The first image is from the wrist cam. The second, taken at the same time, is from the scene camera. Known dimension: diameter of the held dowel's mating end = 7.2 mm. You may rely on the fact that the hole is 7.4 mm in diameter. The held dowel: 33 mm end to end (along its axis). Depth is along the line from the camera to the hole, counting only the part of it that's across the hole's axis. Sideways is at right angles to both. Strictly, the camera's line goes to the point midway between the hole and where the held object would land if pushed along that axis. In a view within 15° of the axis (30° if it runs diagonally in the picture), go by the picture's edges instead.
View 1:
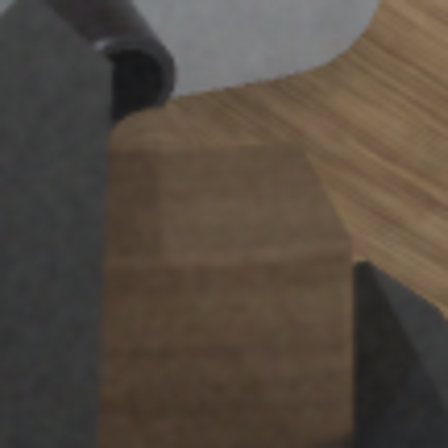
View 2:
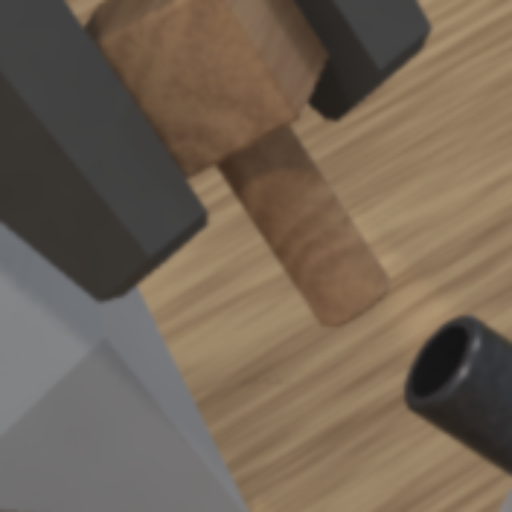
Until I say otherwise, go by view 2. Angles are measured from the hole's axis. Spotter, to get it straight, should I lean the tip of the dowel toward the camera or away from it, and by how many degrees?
Away from the camera, 9°

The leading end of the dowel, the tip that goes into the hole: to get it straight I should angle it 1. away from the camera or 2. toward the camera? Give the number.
1

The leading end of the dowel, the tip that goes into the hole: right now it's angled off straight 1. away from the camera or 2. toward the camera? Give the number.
2

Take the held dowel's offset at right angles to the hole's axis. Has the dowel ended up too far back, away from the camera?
Yes

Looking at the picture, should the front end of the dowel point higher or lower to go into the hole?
higher

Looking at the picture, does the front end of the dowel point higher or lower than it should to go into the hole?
lower
